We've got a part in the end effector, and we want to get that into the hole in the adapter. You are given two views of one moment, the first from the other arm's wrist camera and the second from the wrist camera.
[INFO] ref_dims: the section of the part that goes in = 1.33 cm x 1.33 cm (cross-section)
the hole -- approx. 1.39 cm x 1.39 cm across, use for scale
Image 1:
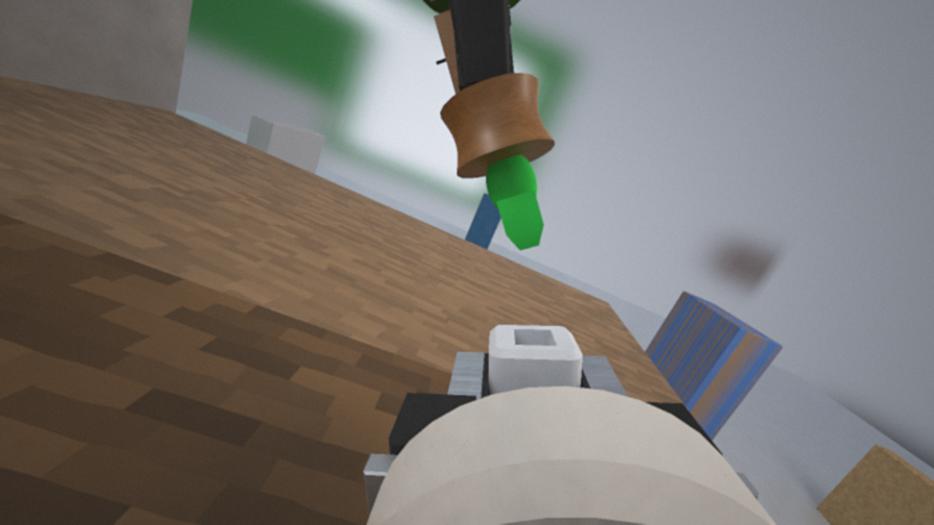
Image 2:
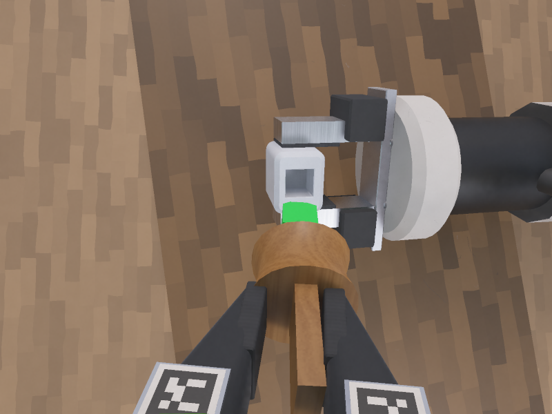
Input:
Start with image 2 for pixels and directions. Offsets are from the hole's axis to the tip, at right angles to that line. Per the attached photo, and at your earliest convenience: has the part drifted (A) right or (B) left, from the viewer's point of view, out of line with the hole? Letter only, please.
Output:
B
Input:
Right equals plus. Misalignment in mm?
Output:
-7.4 mm
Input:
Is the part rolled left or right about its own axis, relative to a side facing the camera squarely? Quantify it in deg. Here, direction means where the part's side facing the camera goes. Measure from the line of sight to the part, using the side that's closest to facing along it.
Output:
Right, 7°
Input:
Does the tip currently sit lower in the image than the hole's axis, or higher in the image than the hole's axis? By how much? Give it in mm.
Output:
Lower, 1.9 mm
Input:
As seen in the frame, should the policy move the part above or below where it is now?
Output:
Above
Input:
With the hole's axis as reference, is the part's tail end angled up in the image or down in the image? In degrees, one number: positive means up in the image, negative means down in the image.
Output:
-16
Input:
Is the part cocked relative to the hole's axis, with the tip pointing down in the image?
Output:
No
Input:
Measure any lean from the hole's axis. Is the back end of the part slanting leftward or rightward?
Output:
It slants leftward.
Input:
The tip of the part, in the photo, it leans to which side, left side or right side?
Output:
right
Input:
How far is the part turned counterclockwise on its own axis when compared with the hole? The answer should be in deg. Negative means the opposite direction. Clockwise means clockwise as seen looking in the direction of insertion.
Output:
-1
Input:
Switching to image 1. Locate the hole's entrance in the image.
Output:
(533, 336)
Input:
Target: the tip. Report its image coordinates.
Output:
(529, 248)
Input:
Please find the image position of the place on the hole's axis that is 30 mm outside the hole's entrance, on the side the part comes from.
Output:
(536, 254)
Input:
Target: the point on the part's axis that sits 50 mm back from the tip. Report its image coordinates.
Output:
(491, 113)
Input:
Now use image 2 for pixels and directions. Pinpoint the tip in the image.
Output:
(297, 208)
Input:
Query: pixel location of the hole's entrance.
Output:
(299, 183)
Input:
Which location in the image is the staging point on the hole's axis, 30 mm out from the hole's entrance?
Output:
(314, 202)
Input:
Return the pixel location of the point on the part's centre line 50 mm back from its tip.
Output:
(302, 299)
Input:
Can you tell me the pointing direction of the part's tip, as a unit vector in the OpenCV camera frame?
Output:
[0.01, -0.58, 0.82]
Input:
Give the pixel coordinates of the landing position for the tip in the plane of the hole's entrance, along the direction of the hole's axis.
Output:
(284, 187)
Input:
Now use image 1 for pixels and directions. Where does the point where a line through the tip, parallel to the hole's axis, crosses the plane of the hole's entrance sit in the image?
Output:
(526, 328)
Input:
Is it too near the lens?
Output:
No
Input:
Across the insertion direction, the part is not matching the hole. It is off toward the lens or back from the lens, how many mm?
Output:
Back from the lens, 7.1 mm.
